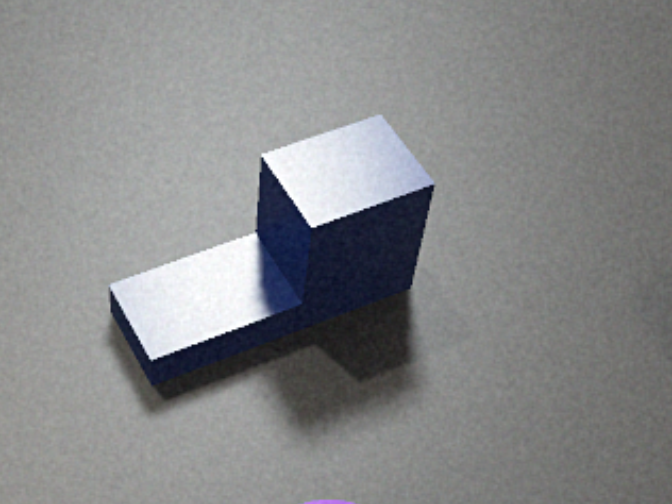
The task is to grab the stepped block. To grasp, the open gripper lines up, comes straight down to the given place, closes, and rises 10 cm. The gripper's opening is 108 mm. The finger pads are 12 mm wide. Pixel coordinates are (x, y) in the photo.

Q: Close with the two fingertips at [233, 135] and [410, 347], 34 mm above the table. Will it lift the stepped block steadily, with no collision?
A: Yes.
